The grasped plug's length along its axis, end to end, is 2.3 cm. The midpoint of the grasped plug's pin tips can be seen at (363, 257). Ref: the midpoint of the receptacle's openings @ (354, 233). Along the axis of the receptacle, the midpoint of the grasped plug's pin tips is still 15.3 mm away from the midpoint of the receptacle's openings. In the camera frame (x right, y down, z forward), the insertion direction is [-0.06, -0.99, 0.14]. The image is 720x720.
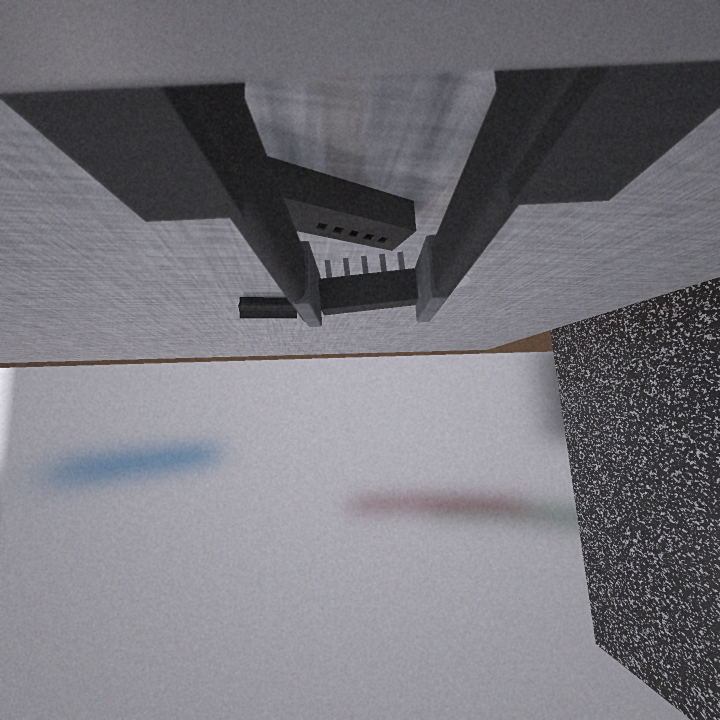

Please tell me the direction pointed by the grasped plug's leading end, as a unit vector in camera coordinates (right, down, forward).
[-0.11, -0.99, 0.12]
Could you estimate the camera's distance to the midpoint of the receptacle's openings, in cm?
16.0 cm
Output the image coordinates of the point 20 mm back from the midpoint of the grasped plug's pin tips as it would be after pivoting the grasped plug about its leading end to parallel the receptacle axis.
(366, 300)
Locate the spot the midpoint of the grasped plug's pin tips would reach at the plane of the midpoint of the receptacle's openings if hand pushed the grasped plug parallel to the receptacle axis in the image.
(361, 224)
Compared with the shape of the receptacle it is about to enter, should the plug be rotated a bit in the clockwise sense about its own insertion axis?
Yes
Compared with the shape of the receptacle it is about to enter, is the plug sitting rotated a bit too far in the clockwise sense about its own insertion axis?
No
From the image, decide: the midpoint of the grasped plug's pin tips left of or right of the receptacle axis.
Right
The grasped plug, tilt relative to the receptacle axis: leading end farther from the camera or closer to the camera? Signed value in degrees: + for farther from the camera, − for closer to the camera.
-1.4
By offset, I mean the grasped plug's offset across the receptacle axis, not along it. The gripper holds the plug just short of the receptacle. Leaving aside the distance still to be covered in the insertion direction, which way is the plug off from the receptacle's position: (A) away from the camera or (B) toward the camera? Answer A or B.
B
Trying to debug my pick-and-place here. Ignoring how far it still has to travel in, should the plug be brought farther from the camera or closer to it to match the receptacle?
Farther
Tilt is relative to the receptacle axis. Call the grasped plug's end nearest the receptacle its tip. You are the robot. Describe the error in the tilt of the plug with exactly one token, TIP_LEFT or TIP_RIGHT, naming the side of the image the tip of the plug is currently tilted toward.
TIP_LEFT
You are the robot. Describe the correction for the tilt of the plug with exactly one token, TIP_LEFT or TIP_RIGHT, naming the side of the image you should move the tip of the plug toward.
TIP_RIGHT
